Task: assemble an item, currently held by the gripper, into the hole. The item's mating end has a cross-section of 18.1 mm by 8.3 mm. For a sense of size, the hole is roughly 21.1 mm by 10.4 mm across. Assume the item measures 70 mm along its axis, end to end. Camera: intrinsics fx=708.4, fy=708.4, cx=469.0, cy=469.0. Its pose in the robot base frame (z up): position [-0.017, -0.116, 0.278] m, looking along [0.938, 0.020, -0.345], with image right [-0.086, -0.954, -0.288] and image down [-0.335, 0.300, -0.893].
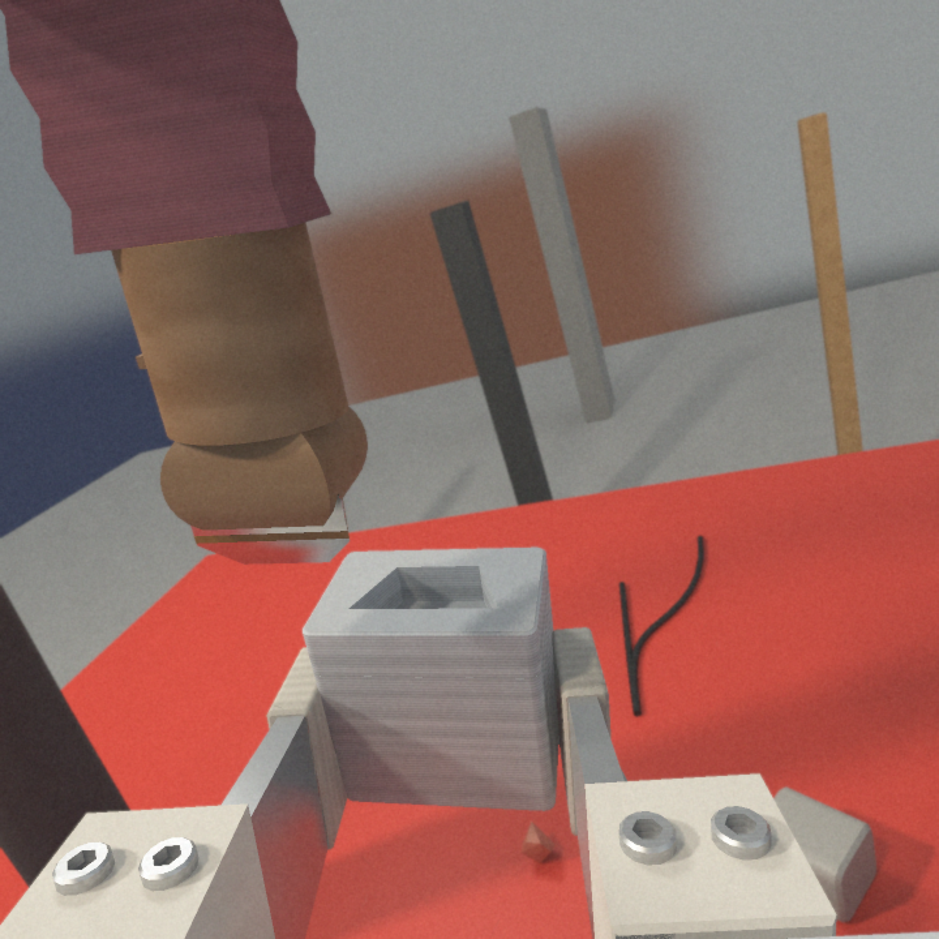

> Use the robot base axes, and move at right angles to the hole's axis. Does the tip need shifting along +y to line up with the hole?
no

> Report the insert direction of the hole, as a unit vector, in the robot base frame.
[0.07, 0.16, -0.98]
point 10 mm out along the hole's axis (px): (419, 524)

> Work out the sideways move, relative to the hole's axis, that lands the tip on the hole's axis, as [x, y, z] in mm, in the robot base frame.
[11.6, -14.2, -1.5]
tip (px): (294, 552)
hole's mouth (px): (430, 586)
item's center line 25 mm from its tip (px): (237, 342)

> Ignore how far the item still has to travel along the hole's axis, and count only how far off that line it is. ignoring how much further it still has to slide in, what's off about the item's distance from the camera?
it's too close
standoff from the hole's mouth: 15.2 mm

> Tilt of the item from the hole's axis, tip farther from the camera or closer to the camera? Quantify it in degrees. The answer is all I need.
0°
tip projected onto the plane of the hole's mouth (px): (321, 655)
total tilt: 0°
